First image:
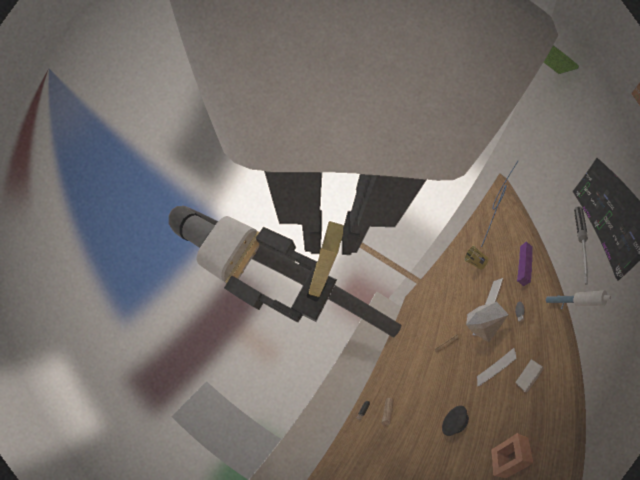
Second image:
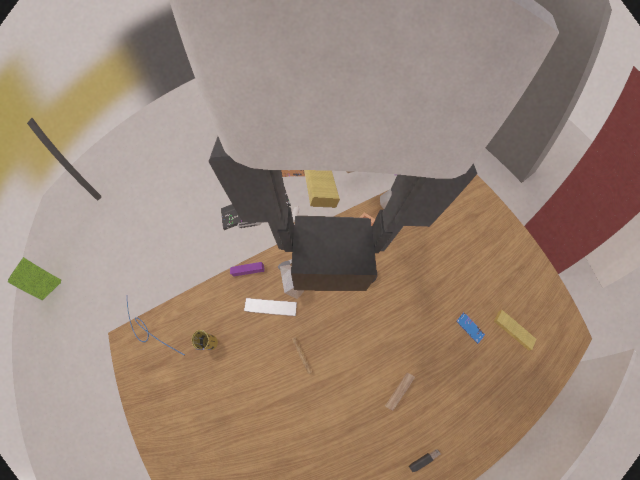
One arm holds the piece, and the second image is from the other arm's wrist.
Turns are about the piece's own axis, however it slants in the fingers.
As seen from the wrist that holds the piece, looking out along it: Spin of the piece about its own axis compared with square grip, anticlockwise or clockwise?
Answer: Clockwise

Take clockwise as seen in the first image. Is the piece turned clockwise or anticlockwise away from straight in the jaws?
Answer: Clockwise
